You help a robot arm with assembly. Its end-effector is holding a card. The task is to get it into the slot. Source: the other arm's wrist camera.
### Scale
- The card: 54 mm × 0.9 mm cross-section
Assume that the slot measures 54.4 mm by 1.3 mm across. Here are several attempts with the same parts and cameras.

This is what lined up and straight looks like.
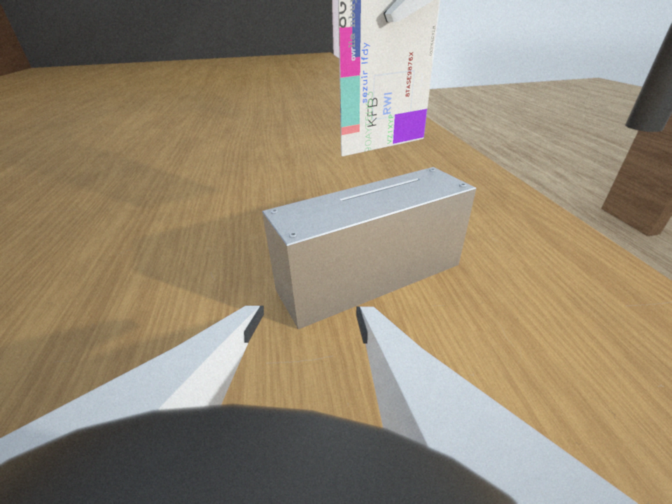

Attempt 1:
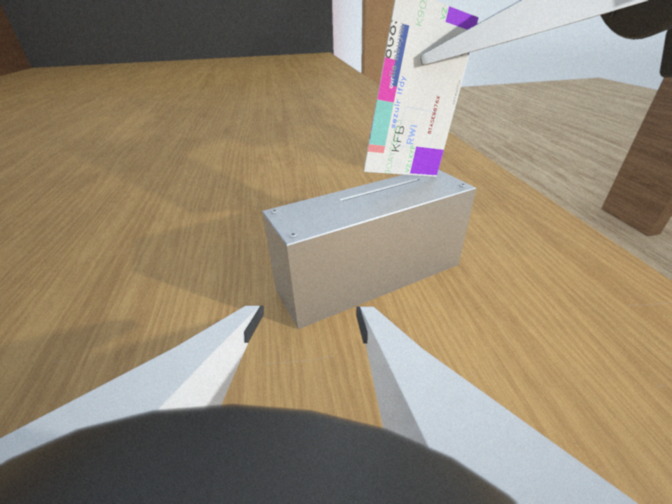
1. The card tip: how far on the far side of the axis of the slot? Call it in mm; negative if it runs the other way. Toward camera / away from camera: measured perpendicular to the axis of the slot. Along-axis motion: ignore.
6.7
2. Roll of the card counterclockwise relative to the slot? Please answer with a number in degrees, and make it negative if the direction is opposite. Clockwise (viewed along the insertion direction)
-2
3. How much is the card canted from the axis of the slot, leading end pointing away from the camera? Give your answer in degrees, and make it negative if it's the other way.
-14
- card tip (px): (402, 174)
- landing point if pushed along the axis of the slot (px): (401, 185)

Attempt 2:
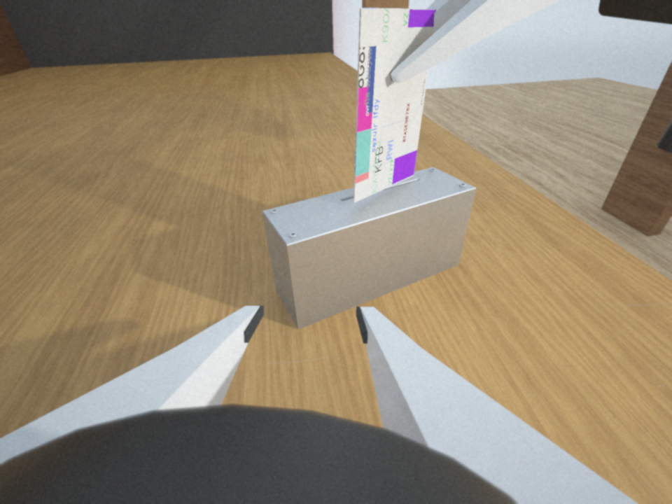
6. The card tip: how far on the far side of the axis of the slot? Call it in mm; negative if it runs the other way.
-3.0
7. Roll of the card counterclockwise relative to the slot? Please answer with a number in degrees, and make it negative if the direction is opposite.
16
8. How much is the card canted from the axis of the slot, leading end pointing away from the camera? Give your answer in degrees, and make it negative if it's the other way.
-1
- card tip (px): (385, 188)
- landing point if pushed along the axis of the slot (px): (385, 191)

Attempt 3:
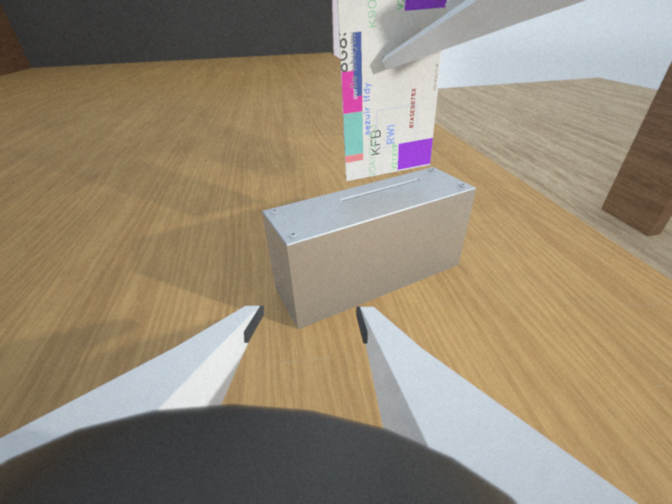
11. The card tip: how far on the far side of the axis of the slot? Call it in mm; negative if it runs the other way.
6.0
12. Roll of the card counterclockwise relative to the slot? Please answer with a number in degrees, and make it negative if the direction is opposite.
-10
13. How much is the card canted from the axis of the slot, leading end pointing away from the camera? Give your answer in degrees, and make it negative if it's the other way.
1
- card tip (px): (389, 172)
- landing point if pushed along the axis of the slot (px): (388, 185)

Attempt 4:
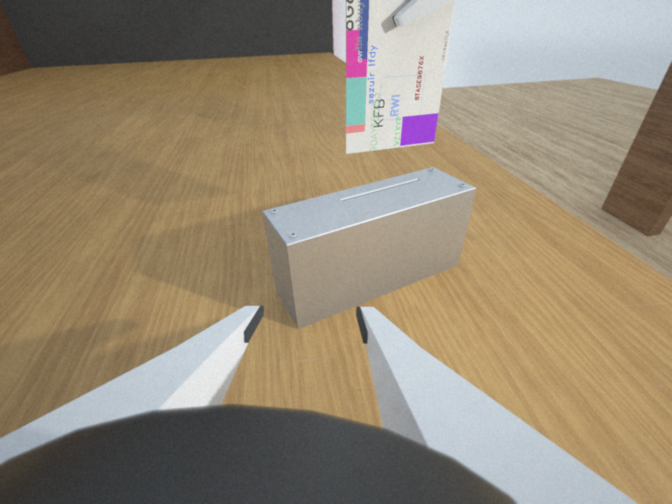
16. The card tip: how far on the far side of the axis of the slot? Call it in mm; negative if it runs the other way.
3.7
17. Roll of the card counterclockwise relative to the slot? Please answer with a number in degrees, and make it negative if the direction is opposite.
-10
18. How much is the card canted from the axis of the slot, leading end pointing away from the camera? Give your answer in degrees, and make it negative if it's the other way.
0
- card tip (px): (391, 148)
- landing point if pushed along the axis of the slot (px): (388, 186)
